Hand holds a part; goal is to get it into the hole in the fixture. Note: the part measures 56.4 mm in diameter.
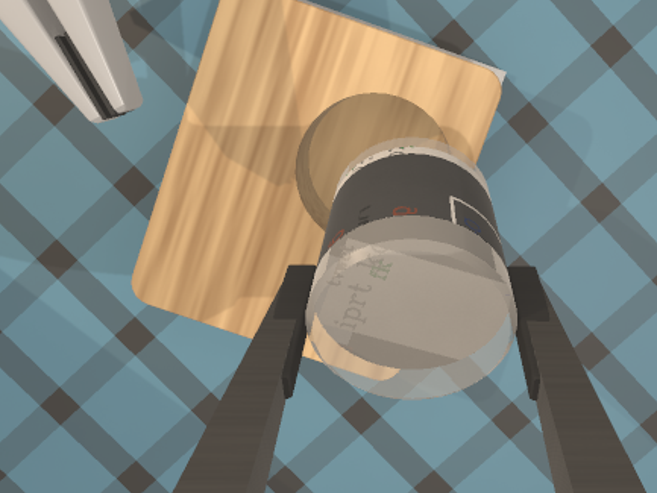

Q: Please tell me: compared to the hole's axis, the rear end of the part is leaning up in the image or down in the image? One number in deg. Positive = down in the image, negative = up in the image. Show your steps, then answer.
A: Leading end at x=412, y=204
50 mm back along its center line: x=411, y=301
If it were straight, that would be at x=413, y=245
The difference has a component of 60.2 px down in the image
At about 3.5 px/mm, that's 60.2 / 3.5 = 17.2 mm
Its rear end leans asin(17.2 / 50) = 20° that way, so its leading end points up in the image
So: 20
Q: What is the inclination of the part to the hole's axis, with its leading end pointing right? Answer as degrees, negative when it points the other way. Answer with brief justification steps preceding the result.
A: Leading end at x=412, y=204
50 mm back along its center line: x=411, y=301
If it were straight, that would be at x=413, y=245
The difference has a component of 2.2 px left
At about 3.6 px/mm, that's 2.2 / 3.6 = 0.6 mm
Its rear end leans asin(0.6 / 50) = 1° that way, so its leading end points right
So: 1
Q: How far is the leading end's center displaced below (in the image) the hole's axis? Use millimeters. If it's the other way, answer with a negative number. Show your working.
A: Leading end at x=412, y=204, hole at x=374, y=171
Gap along the axis ≈ 9.2 mm
Pushed straight in, it lands at x=412, y=198
Its miss has a component of 26.9 px down in the image
Scale that way ≈ 2.59 px/mm
Offset = 26.9 / 2.59 = 10.4 mm
So: 10.4
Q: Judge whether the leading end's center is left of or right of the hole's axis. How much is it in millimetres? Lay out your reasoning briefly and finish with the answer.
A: Leading end at x=412, y=204, hole at x=374, y=171
Gap along the axis ≈ 9.2 mm
Pushed straight in, it lands at x=412, y=198
Its miss has a component of 37.7 px right
Scale that way ≈ 2.62 px/mm
Offset = 37.7 / 2.62 = 14.4 mm
So: Right, 14.4 mm
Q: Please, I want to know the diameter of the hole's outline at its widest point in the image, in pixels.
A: 158 px
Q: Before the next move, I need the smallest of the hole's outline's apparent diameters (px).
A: 155 px
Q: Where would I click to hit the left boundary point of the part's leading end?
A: x=341, y=203
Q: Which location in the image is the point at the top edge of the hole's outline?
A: x=373, y=92
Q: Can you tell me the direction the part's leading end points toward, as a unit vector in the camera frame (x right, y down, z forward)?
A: [0.01, -0.43, 0.90]
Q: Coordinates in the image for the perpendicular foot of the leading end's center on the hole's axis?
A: x=372, y=176
